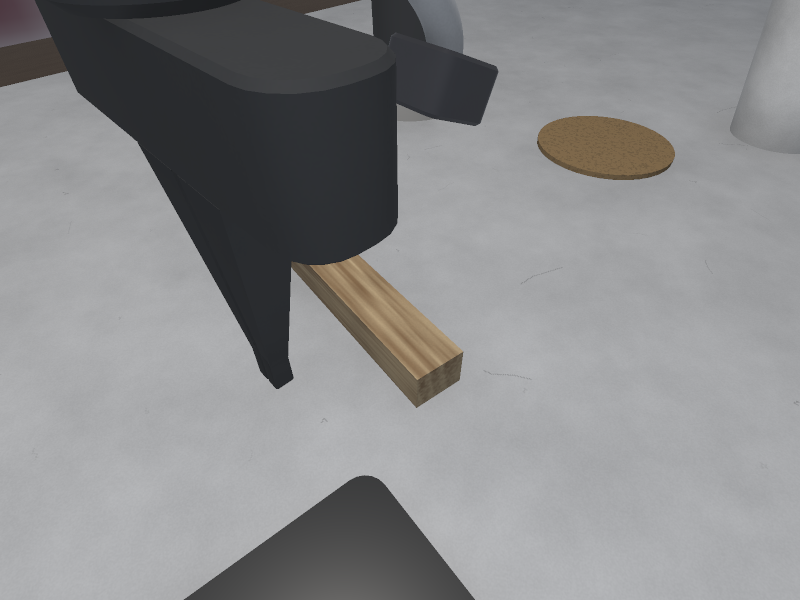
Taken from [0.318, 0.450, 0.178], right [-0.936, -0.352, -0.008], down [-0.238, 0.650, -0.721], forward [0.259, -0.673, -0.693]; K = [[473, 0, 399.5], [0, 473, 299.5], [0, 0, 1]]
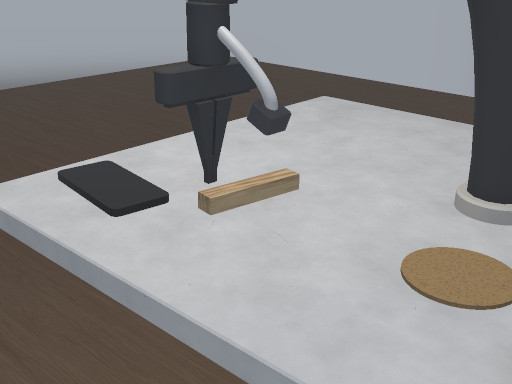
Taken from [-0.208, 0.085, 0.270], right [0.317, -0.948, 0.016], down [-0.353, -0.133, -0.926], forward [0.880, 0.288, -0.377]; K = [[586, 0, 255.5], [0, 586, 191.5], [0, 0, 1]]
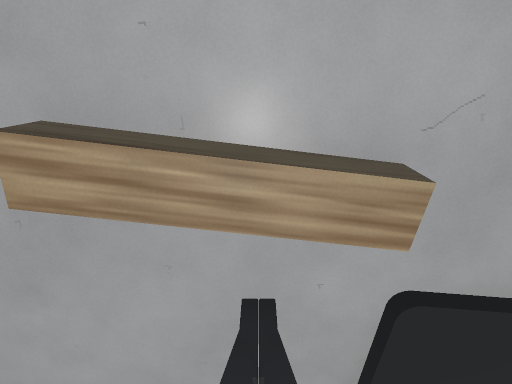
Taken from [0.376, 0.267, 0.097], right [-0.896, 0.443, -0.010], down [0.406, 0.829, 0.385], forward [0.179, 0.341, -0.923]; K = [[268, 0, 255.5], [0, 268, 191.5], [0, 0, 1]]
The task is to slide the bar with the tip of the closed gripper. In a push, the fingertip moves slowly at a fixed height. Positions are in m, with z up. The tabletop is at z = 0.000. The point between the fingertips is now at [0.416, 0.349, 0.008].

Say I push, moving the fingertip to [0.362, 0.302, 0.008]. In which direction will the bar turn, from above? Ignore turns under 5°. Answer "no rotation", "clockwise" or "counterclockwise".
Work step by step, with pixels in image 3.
The push goes from [258, 305] to [340, 158].
In image 3, it goes mostly up.
The center of mass is at [220, 184].
The push's line passes right of the center of mass.
Pushing up, right of the center of mass, turns it counterclockwise.
Answer: counterclockwise
